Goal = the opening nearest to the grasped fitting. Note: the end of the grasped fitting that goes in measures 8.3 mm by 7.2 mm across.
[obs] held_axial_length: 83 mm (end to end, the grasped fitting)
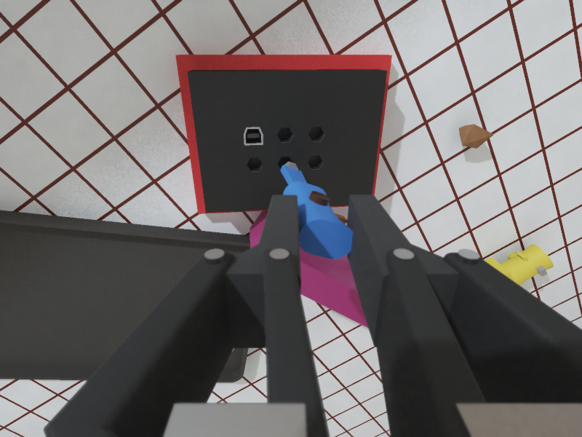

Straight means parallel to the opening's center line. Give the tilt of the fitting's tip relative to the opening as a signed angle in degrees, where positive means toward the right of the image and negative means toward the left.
-3°
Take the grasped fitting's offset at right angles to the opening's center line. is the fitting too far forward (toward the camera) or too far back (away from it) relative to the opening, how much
too far back, 2.7 mm
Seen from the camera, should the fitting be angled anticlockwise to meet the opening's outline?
Yes
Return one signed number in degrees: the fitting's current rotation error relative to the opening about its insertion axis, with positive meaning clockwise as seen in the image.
22
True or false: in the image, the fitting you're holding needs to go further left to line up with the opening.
True
